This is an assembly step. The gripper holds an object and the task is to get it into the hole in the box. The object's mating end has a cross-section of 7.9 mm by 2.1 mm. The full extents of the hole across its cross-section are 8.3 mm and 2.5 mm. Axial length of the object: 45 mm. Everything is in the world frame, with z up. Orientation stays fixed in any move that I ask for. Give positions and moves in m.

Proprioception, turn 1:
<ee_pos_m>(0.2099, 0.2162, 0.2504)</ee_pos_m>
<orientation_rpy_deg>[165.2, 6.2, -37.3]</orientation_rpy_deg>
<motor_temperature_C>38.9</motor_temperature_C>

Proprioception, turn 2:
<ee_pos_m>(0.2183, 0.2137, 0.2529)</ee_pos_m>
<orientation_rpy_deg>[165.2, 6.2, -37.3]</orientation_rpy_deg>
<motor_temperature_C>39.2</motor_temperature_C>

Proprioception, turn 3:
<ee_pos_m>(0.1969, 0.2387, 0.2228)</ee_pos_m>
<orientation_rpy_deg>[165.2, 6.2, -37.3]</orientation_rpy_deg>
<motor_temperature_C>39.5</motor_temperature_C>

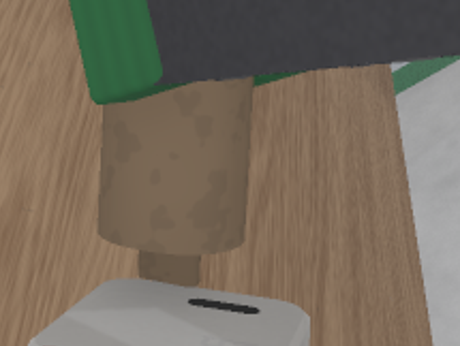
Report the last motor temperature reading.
39.5 C
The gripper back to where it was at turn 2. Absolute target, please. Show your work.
Now at (0.1969, 0.2387, 0.2228)
Move by (0.0214, -0.0250, 0.0301)
x: 0.1969 + 0.0214 = 0.2183
y: 0.2387 - 0.0250 = 0.2137
z: 0.2228 + 0.0301 = 0.2529
Final answer: (0.2183, 0.2137, 0.2529)
